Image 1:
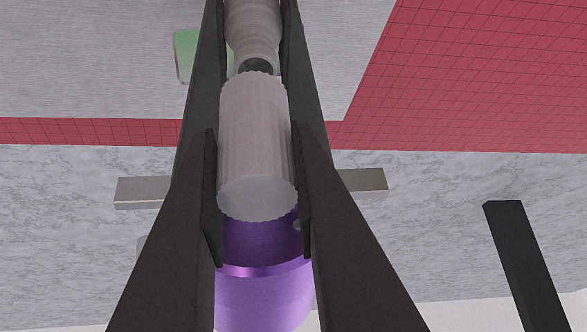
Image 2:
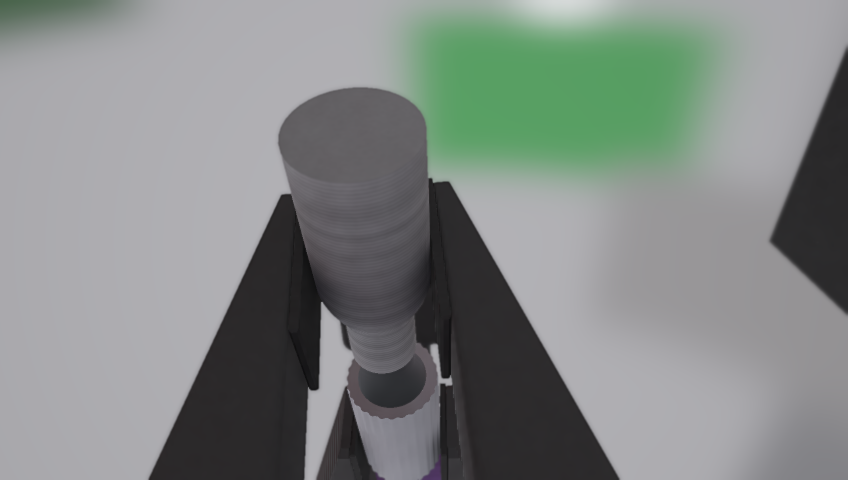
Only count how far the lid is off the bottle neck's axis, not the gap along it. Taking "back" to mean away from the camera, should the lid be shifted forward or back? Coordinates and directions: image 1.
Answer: forward
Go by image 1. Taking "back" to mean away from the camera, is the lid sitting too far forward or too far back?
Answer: too far back
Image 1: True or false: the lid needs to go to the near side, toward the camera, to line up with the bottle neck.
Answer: True
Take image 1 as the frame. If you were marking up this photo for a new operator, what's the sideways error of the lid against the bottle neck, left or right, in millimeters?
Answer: Left, 0.8 mm
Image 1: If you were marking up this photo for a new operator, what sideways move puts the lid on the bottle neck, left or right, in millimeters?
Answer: Right, 0.8 mm
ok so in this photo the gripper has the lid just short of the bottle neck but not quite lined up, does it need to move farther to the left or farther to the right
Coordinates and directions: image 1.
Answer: farther to the right
